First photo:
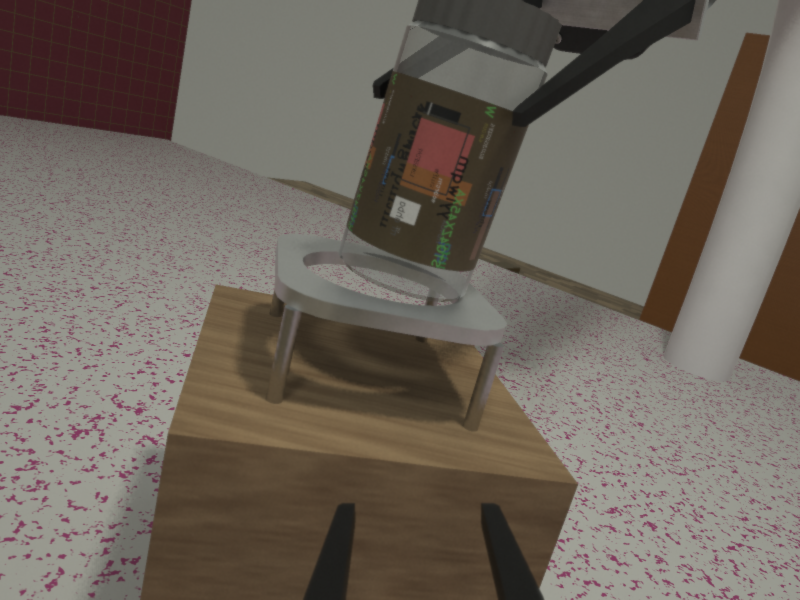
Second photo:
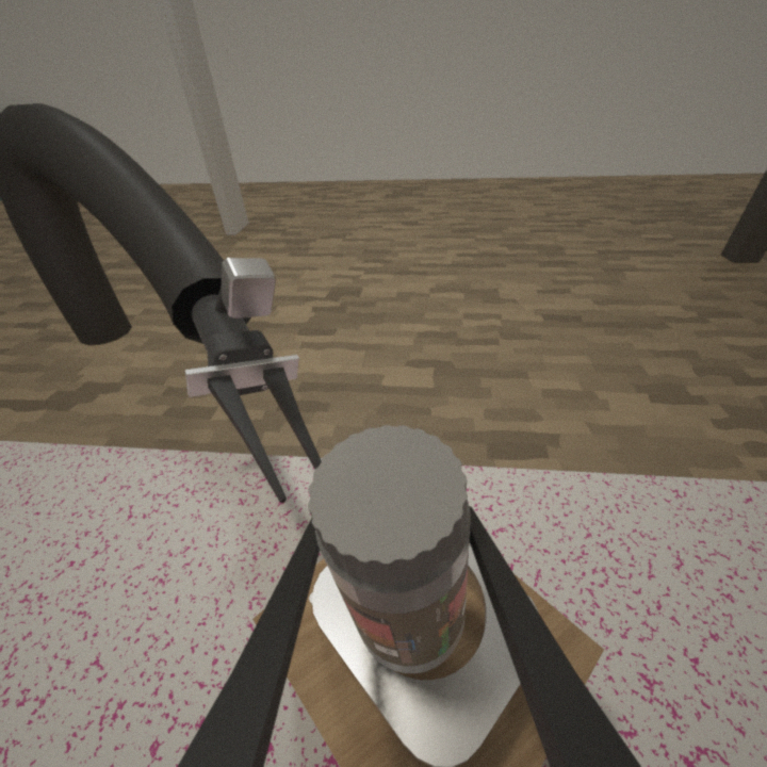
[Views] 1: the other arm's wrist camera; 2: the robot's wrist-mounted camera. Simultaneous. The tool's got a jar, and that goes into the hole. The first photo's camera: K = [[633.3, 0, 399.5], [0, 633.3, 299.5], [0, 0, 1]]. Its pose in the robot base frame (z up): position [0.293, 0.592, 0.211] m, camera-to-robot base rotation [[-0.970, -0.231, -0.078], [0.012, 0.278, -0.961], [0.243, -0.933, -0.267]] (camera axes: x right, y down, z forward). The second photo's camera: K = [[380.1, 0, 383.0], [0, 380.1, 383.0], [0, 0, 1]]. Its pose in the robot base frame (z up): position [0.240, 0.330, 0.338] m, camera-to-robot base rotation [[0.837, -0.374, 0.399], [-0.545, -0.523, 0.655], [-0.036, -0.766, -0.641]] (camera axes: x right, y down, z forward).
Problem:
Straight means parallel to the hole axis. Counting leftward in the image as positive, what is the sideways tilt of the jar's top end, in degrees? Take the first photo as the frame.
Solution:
-4°

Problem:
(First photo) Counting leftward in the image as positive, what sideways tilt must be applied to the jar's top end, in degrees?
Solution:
4°

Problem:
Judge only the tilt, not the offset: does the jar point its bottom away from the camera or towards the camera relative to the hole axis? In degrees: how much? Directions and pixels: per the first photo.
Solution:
2 degrees away

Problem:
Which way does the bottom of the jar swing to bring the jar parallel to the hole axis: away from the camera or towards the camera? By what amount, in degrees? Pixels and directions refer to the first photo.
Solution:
2 degrees towards

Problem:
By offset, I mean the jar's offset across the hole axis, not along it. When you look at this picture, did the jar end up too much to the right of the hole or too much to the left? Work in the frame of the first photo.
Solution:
right

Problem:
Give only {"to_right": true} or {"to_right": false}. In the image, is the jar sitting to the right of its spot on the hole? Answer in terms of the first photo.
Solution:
{"to_right": true}

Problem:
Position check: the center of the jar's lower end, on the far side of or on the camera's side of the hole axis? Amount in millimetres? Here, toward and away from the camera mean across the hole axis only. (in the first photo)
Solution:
0.4 mm to the far side
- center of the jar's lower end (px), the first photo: (400, 275)
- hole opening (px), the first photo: (382, 276)
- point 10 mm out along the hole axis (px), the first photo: (389, 248)
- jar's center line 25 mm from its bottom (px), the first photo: (424, 206)
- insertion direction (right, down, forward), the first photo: [-0.24, 0.93, 0.27]
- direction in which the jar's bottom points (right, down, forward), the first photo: [-0.31, 0.90, 0.30]
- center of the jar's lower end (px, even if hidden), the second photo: (409, 608)
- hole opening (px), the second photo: (421, 601)
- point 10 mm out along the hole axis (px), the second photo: (422, 591)
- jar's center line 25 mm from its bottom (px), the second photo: (405, 583)
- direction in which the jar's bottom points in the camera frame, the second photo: [0.12, 0.76, 0.64]
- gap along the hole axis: 1.8 mm
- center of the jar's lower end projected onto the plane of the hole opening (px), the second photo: (409, 610)
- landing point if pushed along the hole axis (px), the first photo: (399, 280)

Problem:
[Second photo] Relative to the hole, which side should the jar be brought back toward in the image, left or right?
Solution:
Right
